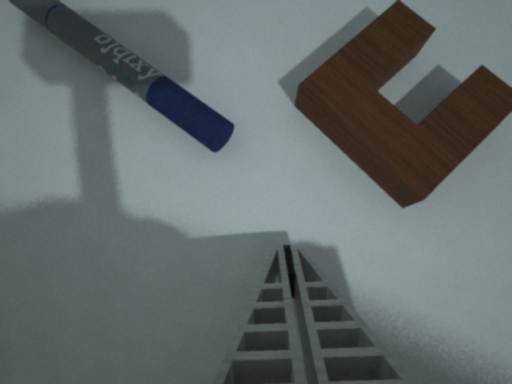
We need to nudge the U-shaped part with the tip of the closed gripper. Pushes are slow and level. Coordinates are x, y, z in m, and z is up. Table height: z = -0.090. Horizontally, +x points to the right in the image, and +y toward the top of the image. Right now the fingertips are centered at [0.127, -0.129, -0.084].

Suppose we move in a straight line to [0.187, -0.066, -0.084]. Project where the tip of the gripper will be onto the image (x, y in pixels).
[410, 118]

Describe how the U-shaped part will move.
It slides, and turns counterclockwise by about 25° (seen from above).

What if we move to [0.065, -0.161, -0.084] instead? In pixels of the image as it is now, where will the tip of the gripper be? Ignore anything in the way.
[132, 336]

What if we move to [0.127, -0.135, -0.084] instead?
[286, 271]

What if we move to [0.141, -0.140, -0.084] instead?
[320, 283]
